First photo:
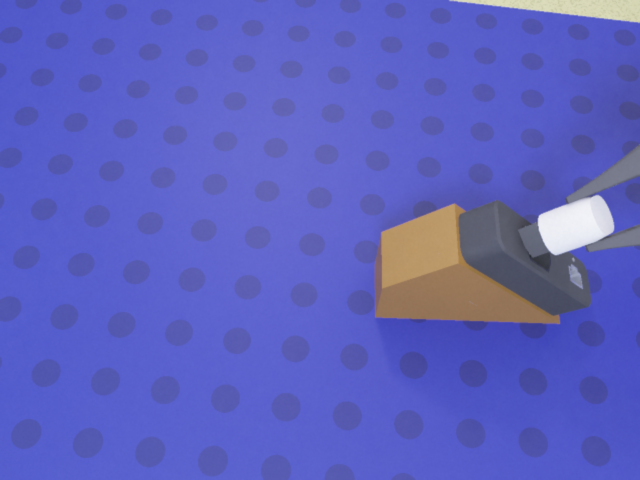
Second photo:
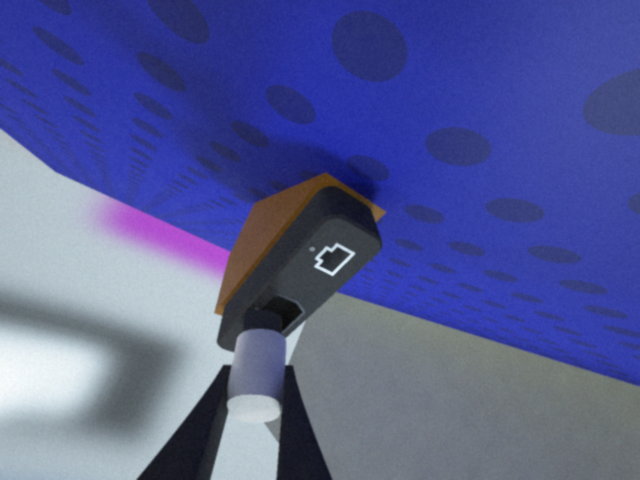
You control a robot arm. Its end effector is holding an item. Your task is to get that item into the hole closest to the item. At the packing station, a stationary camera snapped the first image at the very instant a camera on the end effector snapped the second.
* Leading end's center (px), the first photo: [532, 240]
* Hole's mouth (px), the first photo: [537, 250]
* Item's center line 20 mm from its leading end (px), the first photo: [571, 226]
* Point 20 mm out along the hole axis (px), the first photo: [576, 238]
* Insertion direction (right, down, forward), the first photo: [-0.73, 0.30, 0.62]
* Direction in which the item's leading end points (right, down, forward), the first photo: [-0.71, 0.33, 0.62]
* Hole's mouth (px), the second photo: [278, 316]
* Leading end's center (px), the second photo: [265, 326]
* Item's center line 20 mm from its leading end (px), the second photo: [259, 369]
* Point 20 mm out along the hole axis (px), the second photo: [275, 358]
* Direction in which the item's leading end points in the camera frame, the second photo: [-0.03, -0.63, 0.77]
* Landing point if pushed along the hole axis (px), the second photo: [265, 323]
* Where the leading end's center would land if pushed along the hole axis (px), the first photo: [529, 241]
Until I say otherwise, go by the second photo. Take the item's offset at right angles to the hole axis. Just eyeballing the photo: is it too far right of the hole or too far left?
It's too far left.
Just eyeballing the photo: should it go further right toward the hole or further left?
It should go further right.
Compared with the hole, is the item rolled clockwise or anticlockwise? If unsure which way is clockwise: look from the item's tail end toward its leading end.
Anticlockwise
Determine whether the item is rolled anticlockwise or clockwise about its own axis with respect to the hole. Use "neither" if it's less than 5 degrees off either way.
Anticlockwise
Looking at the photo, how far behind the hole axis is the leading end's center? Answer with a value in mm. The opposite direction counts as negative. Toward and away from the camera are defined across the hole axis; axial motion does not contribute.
5.3
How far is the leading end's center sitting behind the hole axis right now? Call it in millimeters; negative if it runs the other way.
5.3
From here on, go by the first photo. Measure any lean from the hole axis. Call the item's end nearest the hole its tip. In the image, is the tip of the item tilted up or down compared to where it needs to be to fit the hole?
down
